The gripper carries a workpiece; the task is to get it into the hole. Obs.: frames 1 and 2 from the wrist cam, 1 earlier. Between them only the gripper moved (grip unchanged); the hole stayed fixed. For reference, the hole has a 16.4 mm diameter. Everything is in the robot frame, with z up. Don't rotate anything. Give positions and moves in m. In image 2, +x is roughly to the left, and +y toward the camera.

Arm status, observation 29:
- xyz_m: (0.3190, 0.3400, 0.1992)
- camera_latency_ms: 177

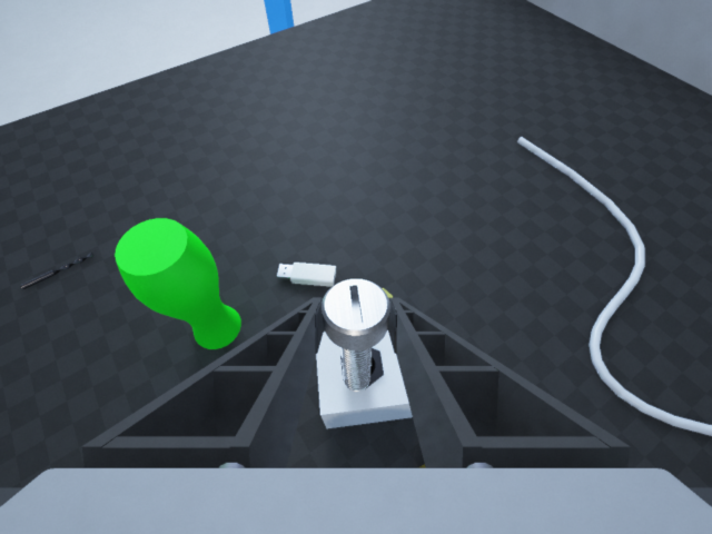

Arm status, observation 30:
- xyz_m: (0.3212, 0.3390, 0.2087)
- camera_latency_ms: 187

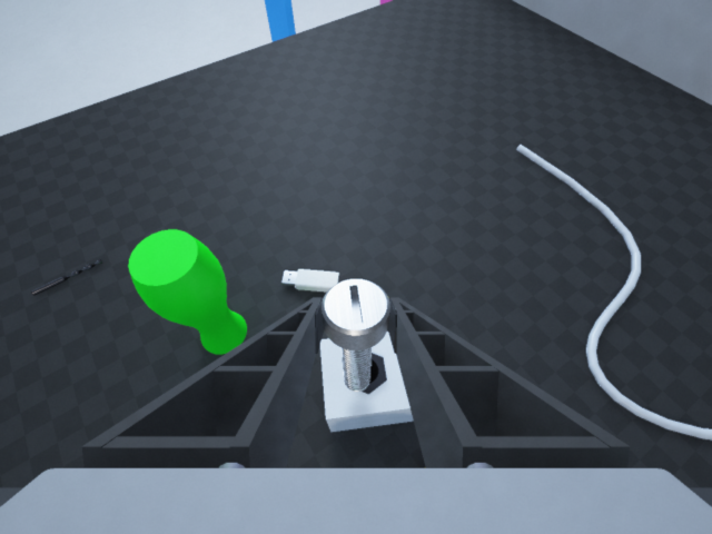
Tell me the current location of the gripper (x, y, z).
(0.3212, 0.3390, 0.2087)
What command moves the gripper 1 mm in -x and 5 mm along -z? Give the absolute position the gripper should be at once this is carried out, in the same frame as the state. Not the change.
(0.3202, 0.3390, 0.2037)
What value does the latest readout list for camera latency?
187 ms
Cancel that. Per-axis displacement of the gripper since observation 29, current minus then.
(0.0022, -0.0010, 0.0095)
